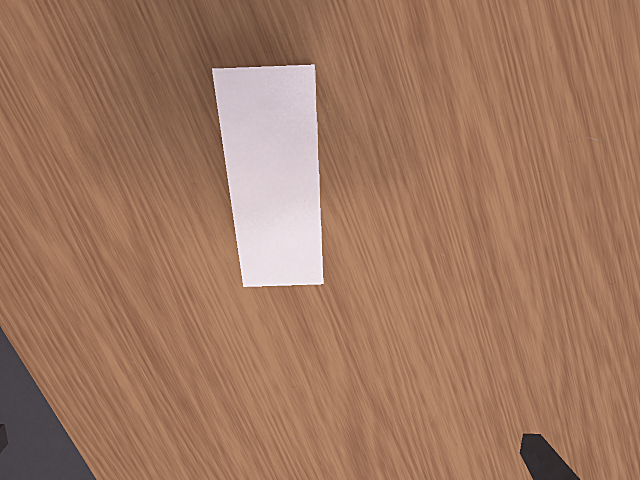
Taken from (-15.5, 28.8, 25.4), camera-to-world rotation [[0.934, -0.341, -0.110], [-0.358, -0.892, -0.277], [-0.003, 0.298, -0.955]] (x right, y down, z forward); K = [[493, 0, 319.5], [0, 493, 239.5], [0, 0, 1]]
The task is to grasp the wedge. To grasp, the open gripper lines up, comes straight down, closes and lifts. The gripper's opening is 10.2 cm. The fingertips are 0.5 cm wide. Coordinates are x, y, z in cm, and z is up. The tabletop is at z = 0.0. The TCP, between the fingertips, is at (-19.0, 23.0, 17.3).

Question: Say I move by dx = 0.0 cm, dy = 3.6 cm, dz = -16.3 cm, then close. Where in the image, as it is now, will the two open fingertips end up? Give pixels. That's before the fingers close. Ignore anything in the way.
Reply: (168, 154) and (374, 158)

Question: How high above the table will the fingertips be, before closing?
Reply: 1.0 cm

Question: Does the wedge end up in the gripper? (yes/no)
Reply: yes
